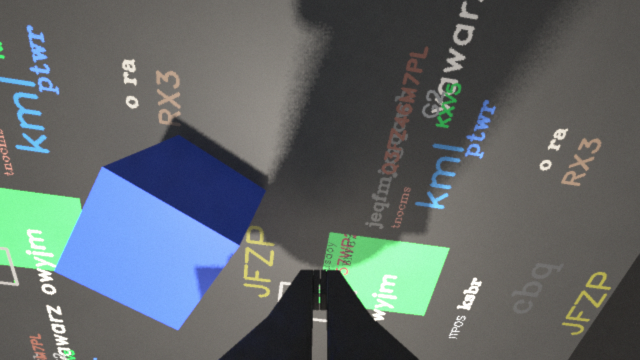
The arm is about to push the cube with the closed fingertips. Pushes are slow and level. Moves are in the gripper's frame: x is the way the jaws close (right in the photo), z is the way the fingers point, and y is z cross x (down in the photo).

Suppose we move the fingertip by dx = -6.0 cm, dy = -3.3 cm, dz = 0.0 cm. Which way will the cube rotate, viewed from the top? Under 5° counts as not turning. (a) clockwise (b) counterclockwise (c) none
b

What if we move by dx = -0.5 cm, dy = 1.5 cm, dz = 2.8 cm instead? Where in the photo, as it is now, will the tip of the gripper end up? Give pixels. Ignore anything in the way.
[310, 263]

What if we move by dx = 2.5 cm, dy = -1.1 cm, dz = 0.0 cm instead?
[381, 256]
